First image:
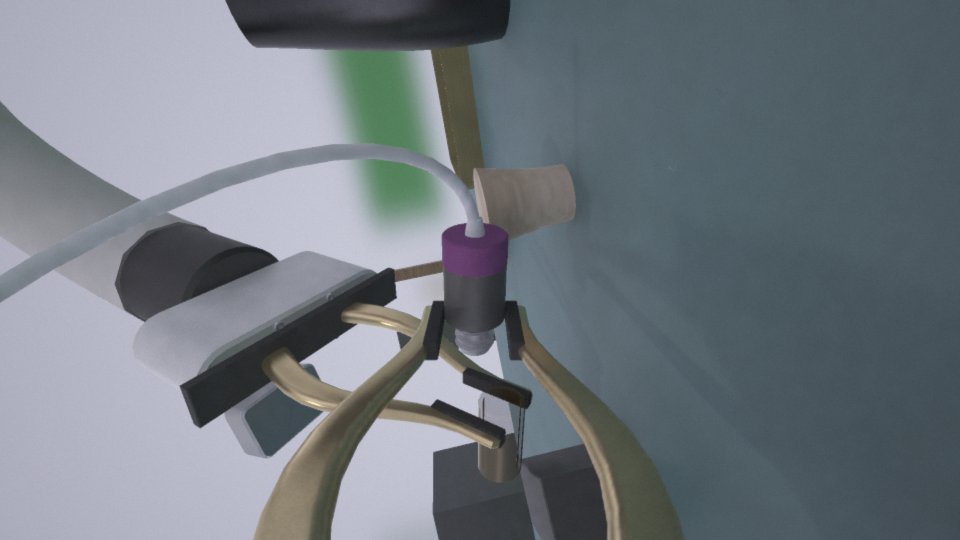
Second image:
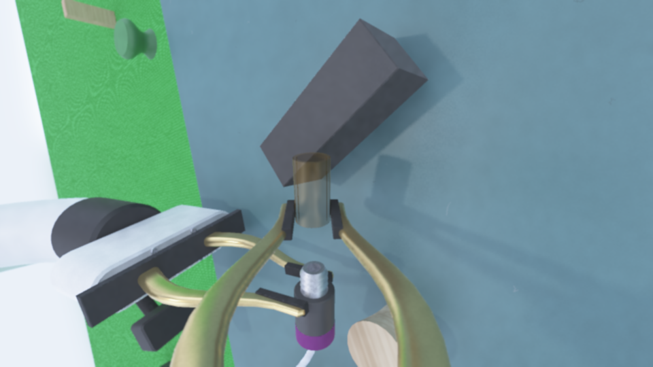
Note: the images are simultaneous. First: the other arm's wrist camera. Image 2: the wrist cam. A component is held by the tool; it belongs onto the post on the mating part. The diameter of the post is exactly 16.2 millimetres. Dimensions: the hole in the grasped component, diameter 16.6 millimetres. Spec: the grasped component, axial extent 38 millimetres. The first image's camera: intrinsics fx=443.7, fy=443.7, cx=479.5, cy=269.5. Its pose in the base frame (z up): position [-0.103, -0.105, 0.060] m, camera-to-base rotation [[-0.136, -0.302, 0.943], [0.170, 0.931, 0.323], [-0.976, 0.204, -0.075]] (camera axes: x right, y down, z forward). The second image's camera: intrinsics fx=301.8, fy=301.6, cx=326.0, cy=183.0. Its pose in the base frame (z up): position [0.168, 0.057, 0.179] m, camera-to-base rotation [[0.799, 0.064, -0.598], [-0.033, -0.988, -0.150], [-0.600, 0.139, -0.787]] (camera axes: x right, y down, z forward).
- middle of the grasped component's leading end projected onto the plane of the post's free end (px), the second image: (313, 253)
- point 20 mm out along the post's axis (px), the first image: (474, 384)
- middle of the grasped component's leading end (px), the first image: (502, 401)
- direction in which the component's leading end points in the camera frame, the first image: [0.01, -0.89, -0.45]
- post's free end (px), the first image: (474, 346)
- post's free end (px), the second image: (313, 267)
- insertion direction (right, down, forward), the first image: [0.01, -0.89, -0.45]
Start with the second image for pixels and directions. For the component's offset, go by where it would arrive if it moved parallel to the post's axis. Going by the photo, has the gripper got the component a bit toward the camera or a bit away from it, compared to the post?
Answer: A bit away from the camera, 14 mm.
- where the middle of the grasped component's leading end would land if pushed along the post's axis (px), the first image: (503, 357)
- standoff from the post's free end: 23 mm
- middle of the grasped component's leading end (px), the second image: (312, 219)
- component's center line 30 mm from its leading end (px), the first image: (500, 451)
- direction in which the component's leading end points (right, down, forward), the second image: [0.00, 0.93, 0.36]
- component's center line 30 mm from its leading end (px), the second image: (311, 171)
